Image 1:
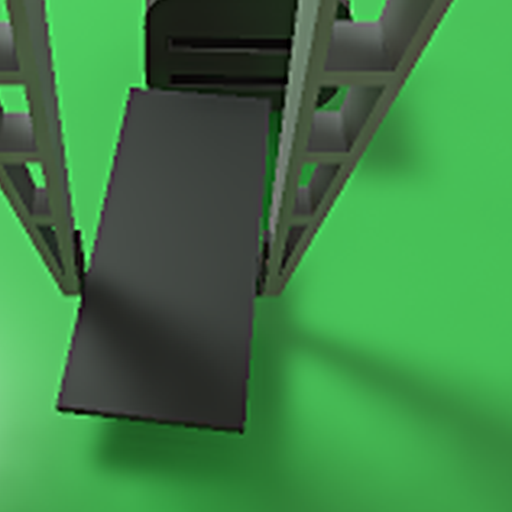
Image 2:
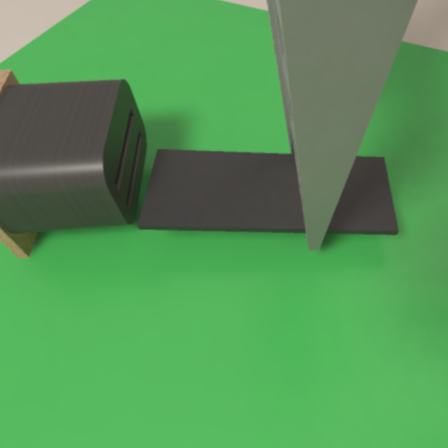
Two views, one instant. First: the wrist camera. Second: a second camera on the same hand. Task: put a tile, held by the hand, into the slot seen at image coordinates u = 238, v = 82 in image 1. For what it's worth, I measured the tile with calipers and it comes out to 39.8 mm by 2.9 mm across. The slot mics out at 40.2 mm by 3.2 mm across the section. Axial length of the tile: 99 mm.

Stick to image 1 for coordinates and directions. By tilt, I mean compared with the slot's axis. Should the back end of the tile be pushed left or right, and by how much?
Right, 5°

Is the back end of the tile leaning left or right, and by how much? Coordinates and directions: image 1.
Left, 5°

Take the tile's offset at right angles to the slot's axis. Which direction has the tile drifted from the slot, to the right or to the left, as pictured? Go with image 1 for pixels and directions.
It has drifted to the left.

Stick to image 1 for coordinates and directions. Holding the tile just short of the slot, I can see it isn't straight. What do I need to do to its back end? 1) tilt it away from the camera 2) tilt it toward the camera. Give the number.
2
